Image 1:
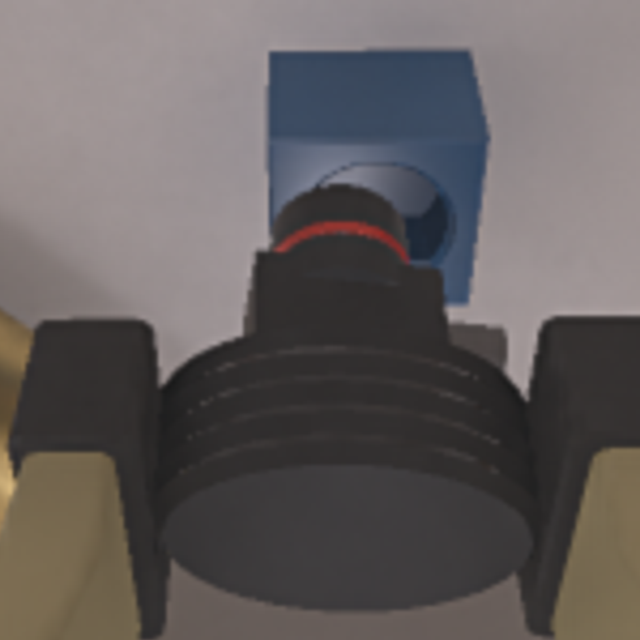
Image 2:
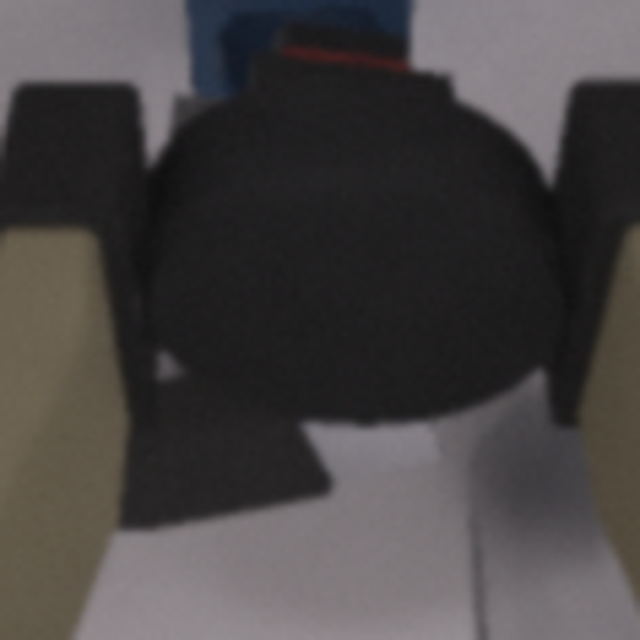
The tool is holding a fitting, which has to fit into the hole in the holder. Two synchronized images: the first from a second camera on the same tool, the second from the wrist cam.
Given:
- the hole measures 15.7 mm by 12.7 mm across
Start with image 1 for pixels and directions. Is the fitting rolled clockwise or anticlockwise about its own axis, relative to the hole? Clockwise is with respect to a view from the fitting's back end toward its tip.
Clockwise
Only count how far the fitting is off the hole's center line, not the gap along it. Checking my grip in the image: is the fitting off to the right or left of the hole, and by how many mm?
Left, 3.9 mm
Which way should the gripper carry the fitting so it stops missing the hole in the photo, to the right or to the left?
It should carry it to the right.
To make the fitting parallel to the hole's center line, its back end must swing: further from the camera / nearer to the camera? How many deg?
Nearer, 6°
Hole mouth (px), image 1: (374, 230)
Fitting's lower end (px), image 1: (337, 232)
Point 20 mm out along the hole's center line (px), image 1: (385, 361)
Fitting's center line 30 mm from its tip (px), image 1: (346, 466)
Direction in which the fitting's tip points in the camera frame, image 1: [-0.01, -0.78, 0.62]
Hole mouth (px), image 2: (300, 56)
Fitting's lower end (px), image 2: (339, 61)
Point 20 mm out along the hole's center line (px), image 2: (302, 190)
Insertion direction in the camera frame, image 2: [-0.02, -0.65, 0.76]
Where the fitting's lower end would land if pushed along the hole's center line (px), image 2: (339, 58)
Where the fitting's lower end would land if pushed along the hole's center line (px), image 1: (337, 229)
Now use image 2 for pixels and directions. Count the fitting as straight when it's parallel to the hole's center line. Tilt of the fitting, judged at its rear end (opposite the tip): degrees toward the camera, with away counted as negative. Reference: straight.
6°
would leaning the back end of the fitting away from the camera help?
yes
